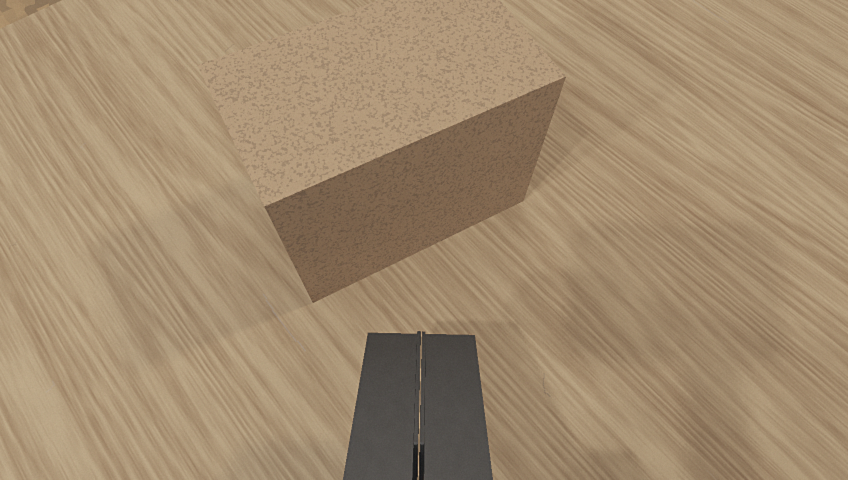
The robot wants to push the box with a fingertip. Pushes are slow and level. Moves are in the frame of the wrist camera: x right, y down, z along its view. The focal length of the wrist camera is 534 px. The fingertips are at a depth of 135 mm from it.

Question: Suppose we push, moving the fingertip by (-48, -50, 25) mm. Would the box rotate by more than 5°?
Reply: Yes

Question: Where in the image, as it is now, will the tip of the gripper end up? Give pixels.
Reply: (261, 170)

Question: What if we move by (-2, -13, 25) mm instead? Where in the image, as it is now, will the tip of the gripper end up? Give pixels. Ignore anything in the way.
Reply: (415, 293)

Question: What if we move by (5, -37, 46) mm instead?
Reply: (437, 214)

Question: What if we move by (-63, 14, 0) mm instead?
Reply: (171, 410)
